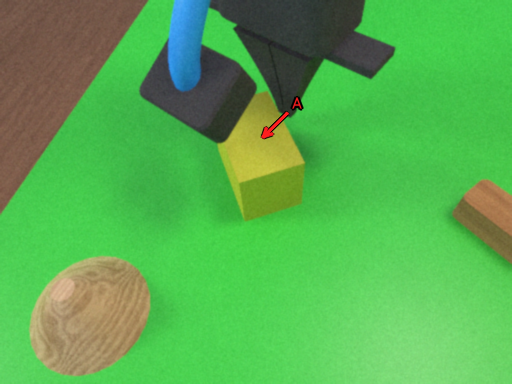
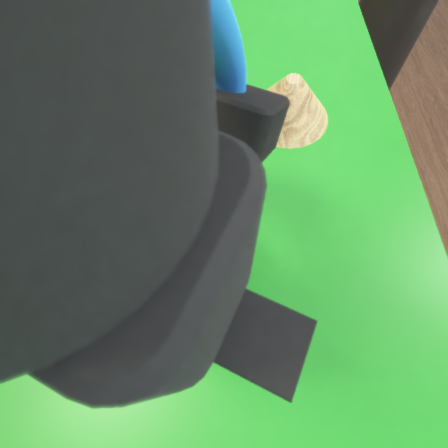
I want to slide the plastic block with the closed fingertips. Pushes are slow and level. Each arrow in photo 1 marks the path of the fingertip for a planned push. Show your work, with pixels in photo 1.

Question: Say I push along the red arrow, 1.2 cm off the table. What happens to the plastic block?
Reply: Center of mass: (256, 155)
Path: (287, 113) to (263, 136)
Looking along the push, its line passes 1.2 cm right of the center of mass.
Pushing on the right turns it counterclockwise.
Answer: It slides, and turns counterclockwise by about 15° (seen from above).
